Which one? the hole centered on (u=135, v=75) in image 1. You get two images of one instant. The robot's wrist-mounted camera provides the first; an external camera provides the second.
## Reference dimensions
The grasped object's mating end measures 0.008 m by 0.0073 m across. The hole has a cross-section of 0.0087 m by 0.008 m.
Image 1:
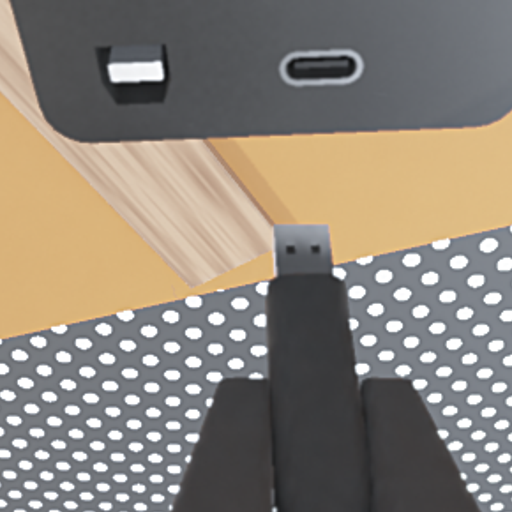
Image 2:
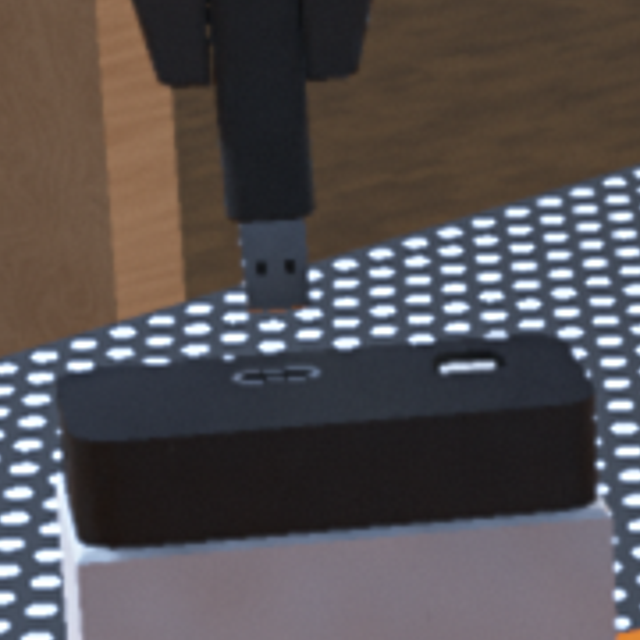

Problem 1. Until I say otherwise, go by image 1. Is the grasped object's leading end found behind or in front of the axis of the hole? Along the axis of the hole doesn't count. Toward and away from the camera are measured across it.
behind
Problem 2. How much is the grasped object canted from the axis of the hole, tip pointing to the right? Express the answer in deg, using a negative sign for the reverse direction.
-1.3
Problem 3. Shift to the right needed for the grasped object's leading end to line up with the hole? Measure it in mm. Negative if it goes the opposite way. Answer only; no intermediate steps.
-23
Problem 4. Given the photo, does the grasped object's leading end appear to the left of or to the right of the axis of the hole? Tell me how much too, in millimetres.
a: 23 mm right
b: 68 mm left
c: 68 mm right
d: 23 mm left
a
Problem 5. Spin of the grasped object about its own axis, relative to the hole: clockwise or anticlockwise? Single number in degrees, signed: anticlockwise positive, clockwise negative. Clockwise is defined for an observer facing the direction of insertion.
-3.7
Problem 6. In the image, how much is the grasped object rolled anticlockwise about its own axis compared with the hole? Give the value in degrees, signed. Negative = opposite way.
-3.7
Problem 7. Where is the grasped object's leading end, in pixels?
(299, 242)
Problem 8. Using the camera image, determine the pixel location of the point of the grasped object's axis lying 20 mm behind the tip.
(308, 341)
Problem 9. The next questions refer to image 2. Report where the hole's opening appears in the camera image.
(467, 360)
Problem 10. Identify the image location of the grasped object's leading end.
(278, 303)
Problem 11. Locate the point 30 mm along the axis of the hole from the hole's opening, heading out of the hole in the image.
(456, 120)
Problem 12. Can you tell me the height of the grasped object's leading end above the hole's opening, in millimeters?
1 mm
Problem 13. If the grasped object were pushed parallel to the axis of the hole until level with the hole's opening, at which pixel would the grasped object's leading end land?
(278, 314)
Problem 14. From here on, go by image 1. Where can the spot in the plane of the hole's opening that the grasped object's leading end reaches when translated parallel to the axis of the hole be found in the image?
(299, 236)
